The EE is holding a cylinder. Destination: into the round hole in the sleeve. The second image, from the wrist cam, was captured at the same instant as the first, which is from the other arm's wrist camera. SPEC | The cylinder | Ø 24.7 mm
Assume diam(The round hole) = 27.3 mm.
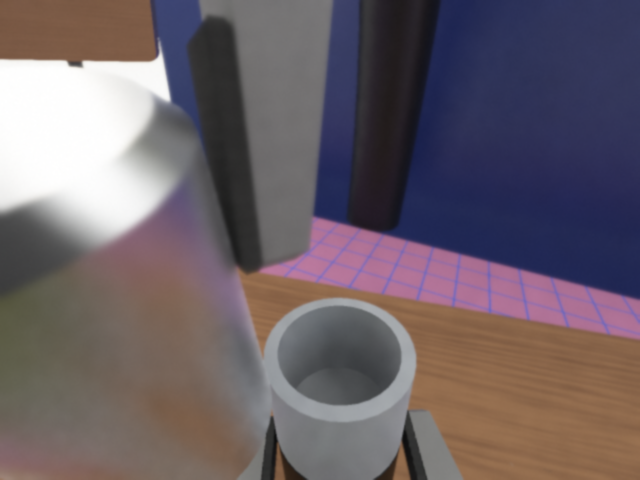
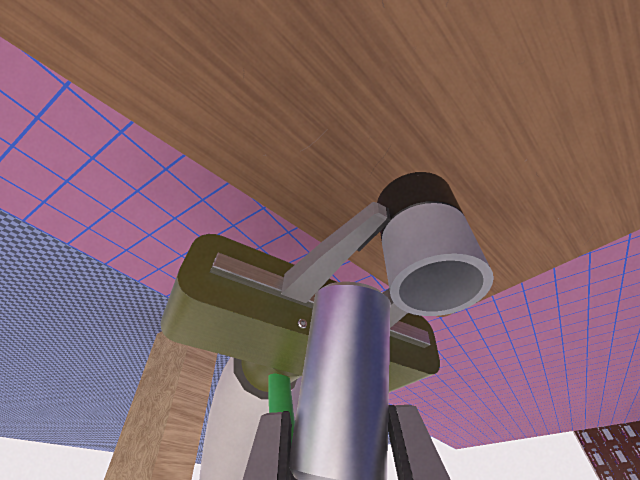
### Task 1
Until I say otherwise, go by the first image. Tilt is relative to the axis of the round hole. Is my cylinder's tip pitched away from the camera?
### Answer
Yes.
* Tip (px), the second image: (352, 295)
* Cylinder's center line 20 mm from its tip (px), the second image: (346, 357)
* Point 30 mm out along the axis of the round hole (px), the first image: (339, 226)
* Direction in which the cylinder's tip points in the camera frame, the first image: [-0.03, 0.69, 0.72]
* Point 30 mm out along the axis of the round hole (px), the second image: (468, 378)
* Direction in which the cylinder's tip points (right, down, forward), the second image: [0.13, -0.84, 0.52]
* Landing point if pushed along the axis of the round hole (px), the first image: (204, 423)
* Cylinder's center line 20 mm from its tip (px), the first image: (155, 366)
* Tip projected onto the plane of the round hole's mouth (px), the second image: (352, 288)
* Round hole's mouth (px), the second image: (440, 288)
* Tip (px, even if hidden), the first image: (200, 414)
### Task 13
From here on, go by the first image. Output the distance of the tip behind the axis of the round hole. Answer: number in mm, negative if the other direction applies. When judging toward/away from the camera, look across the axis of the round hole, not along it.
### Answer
-10
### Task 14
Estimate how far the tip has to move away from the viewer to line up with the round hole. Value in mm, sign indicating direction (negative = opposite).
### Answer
10
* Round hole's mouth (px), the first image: (339, 346)
